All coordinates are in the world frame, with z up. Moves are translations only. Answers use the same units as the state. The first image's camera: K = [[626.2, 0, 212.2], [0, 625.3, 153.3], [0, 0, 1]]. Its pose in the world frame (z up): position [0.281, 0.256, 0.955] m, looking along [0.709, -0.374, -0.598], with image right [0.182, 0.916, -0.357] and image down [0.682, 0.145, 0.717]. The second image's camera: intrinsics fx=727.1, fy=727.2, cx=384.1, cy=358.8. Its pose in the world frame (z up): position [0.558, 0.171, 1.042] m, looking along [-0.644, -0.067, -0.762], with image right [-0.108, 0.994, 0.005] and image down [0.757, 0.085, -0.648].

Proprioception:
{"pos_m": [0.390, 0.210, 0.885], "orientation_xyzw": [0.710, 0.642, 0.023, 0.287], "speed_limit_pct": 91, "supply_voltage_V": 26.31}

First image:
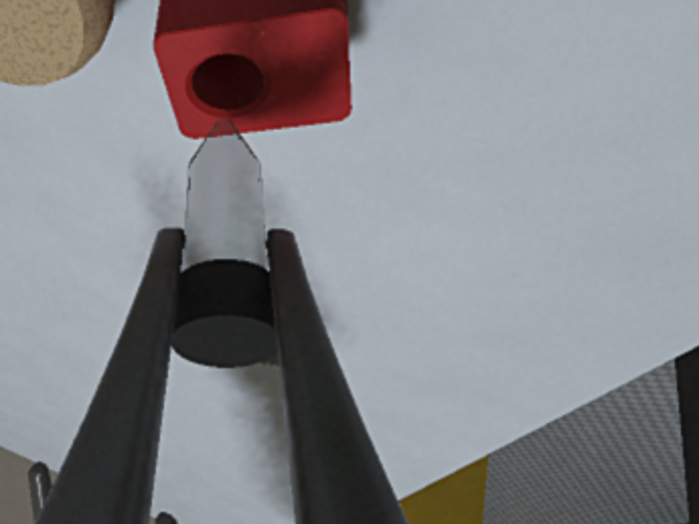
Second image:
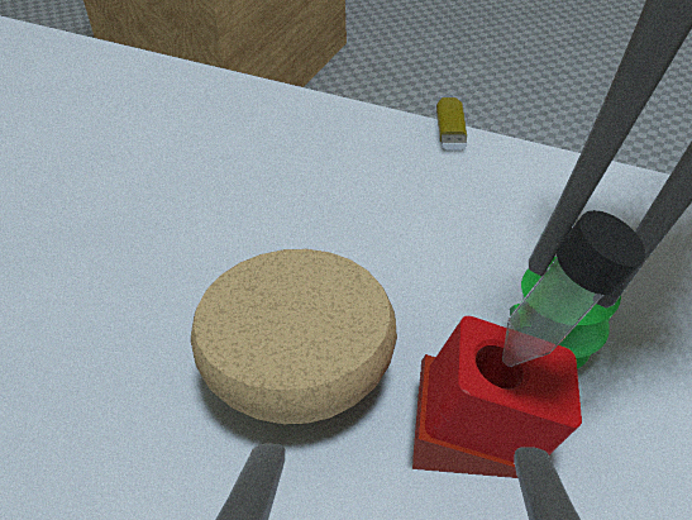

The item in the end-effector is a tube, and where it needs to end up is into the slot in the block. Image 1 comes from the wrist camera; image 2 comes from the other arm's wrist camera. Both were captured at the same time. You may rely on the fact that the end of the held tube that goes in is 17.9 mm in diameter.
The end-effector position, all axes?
[0.390, 0.210, 0.885]
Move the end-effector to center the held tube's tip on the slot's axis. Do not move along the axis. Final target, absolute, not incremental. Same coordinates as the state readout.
[0.384, 0.212, 0.884]
